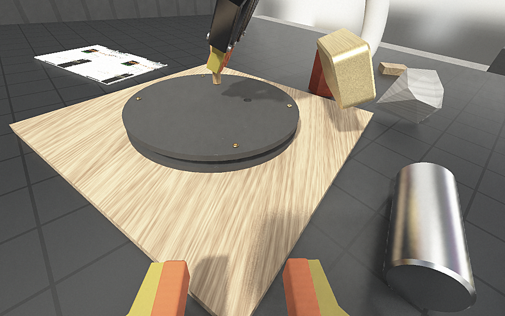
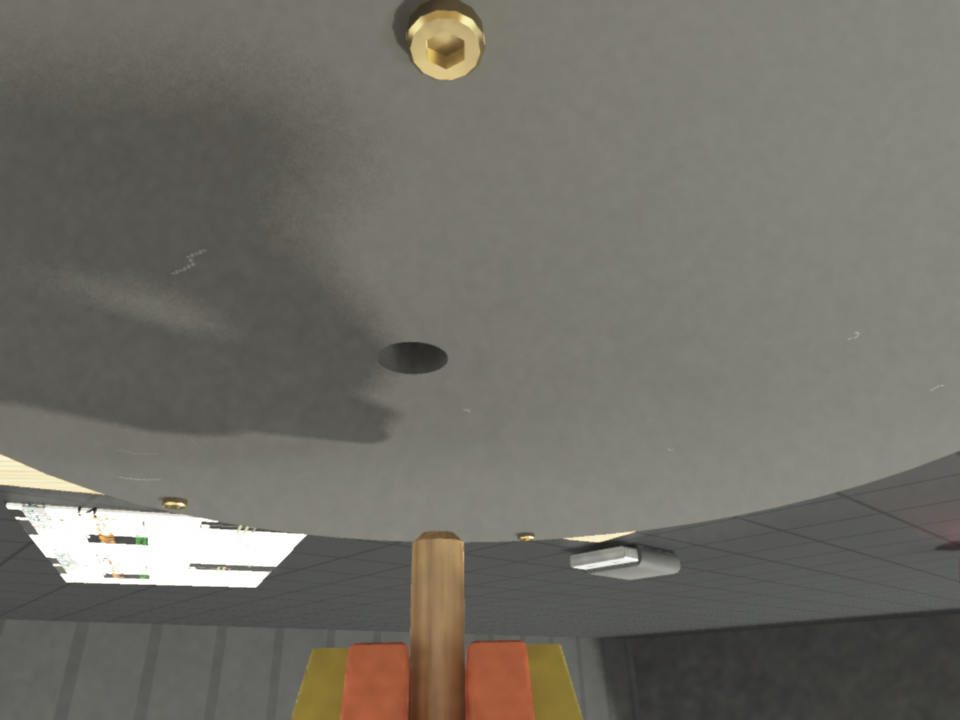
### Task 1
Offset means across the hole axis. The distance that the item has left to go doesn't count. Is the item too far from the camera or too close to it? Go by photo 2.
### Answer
Too far from the camera, by 26.0 mm.
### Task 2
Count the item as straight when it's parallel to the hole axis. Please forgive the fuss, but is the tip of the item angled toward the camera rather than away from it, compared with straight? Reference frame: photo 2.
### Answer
Yes
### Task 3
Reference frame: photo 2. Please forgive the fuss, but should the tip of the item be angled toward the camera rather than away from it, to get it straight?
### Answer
No
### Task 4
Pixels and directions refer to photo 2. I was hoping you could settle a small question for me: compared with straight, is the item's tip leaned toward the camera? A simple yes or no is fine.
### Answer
Yes
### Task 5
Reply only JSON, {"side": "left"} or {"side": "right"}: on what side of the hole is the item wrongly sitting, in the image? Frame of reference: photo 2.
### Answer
{"side": "right"}
